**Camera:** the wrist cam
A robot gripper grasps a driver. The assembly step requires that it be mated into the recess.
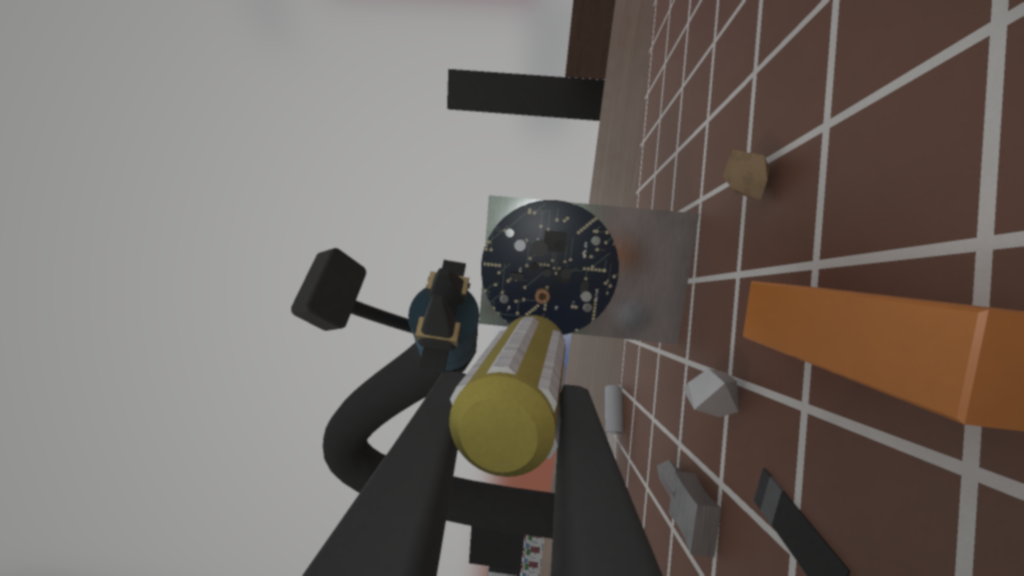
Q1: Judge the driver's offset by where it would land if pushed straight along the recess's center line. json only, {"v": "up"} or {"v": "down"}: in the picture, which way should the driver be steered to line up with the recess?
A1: {"v": "up"}

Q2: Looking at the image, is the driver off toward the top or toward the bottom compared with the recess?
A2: It's off toward the bottom of the image.

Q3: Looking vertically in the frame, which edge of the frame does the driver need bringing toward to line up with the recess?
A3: The top edge

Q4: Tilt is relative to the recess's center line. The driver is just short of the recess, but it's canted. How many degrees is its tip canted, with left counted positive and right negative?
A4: -6°

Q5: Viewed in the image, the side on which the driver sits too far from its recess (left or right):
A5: Right

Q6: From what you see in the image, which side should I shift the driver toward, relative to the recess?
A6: The left
